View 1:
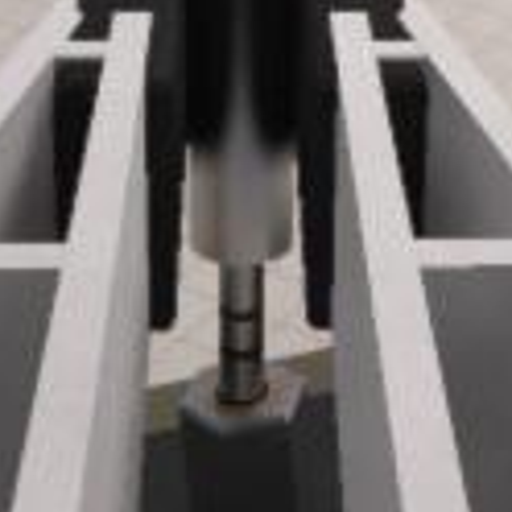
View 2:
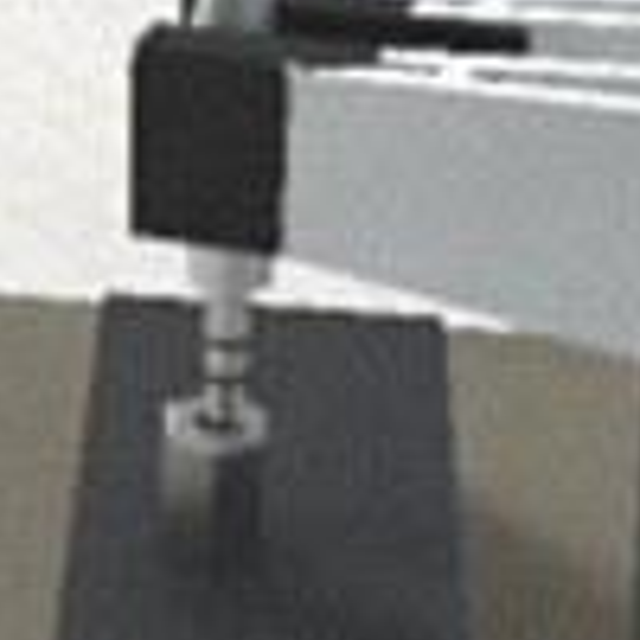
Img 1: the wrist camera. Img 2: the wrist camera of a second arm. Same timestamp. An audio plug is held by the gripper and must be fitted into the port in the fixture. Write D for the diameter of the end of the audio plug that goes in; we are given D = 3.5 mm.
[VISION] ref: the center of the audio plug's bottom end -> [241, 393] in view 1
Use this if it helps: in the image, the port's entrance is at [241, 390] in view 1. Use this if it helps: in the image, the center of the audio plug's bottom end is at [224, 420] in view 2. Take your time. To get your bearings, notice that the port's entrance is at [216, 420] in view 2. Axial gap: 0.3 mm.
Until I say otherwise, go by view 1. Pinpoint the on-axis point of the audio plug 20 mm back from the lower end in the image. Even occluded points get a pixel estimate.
[241, 168]

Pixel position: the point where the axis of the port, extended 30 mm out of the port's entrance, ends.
[206, 54]

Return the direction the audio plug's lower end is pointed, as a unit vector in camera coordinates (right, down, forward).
[-0.02, 0.92, 0.39]

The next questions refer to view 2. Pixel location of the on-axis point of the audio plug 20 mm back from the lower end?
[232, 214]

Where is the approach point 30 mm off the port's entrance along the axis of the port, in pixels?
[237, 120]

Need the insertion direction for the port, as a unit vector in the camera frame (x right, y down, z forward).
[-0.10, 0.83, 0.55]

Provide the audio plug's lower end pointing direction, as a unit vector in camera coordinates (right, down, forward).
[-0.07, 0.88, 0.47]

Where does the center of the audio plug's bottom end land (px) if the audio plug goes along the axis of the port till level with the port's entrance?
[224, 422]

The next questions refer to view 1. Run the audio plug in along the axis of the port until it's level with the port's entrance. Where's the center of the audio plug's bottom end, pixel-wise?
[241, 396]

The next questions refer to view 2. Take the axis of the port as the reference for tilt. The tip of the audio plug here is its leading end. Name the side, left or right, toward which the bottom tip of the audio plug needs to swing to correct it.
left

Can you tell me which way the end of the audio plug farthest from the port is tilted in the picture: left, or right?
Left

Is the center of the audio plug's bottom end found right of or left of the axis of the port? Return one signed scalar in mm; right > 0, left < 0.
0.7

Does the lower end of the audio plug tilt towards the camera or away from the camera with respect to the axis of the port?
Towards

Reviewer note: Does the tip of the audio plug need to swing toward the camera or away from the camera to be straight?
The tip needs to swing 5° away from the camera.
